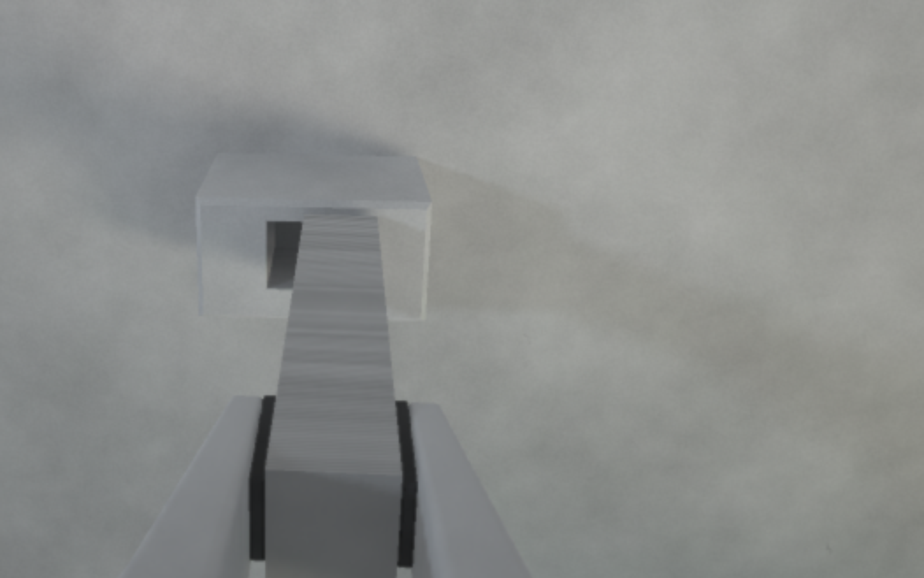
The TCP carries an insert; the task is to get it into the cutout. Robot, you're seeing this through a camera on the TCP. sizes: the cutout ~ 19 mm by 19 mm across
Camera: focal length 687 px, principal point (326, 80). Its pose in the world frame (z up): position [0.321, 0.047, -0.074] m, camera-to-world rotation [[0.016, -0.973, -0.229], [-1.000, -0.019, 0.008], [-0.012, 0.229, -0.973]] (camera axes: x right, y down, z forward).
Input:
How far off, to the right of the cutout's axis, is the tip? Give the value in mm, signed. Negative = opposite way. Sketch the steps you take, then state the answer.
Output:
Tip at (339, 249), cutout at (303, 256)
Gap along the axis ≈ 1.5 mm
Pushed straight in, it lands at (339, 246)
Its miss has a component of 35.7 px to the right
Scale that way ≈ 3.87 px/mm
Offset = 35.7 / 3.87 = 9.2 mm
Answer: 9.2

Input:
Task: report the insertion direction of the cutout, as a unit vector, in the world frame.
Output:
[0.00, 0.00, -1.00]

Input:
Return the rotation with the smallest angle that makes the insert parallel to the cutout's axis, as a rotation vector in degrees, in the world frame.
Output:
[1, 0, 0]

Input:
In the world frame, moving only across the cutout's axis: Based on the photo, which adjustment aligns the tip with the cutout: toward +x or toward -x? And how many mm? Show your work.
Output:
Move to the right ≈ -9.2 mm, along [-0.02, -1.00, 0.00]
Move away from the viewer ≈ 3.3 mm, along [-1.00, 0.02, 0.00]
x: -9.2 × -0.02 + 3.3 × -1.0 = -3.1 mm
Answer: 3.1 mm -x

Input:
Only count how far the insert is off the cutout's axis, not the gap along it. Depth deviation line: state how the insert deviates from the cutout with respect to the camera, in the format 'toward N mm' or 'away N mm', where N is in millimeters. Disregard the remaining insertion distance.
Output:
toward 3.3 mm

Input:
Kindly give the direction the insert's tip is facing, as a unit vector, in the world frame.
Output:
[0.00, -0.02, -1.00]

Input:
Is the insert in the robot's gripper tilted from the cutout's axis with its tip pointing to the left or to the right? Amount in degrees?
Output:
1° right

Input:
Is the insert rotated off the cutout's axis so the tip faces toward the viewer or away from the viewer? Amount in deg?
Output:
0°

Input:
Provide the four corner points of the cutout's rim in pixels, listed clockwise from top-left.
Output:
(266, 221), (341, 223), (339, 290), (266, 288)

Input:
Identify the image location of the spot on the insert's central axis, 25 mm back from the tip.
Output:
(338, 302)

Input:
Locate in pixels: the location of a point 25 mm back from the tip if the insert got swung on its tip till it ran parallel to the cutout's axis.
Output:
(340, 302)

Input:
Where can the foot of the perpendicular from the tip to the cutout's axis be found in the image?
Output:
(303, 259)
